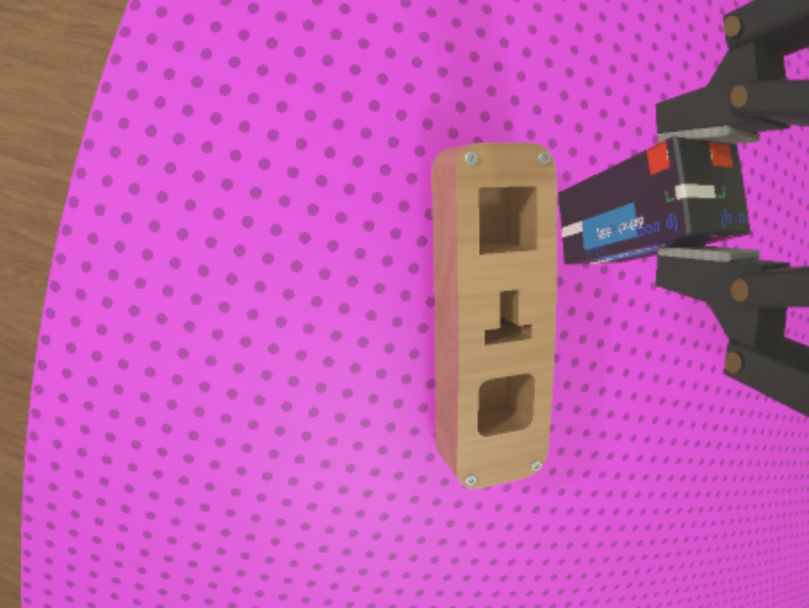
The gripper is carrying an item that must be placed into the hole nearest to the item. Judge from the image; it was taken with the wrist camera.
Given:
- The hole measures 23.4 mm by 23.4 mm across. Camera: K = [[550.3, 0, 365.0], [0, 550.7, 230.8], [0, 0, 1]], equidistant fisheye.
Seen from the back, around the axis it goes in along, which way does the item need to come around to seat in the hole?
Counterclockwise
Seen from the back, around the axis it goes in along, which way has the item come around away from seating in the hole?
Clockwise
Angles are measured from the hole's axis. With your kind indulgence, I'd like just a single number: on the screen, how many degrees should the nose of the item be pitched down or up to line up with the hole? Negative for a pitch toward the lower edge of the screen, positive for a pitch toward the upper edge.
+14°
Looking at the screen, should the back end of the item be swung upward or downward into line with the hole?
downward
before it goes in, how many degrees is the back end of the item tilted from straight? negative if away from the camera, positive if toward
+4°
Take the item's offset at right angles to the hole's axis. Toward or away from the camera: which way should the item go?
Toward the camera
